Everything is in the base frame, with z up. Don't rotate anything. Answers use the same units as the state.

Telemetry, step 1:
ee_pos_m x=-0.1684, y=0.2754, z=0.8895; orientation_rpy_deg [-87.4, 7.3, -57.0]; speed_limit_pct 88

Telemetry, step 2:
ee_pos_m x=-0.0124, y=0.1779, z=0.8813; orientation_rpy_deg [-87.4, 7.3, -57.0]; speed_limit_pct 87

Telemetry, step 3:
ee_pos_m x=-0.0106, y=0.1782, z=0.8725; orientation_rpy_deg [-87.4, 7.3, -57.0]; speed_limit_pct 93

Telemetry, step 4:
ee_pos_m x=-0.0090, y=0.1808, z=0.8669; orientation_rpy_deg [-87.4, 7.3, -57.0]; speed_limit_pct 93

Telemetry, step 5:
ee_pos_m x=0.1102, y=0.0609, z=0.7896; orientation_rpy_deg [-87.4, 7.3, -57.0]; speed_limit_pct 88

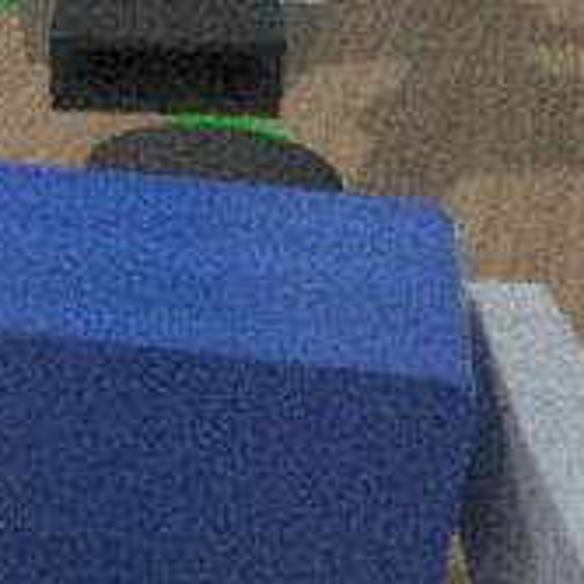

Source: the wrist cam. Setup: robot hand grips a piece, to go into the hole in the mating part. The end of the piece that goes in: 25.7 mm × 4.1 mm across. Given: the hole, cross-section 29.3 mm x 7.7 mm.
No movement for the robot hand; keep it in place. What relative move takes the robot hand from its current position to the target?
x=0.0000, y=0.0000, z=0.0000
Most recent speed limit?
88%
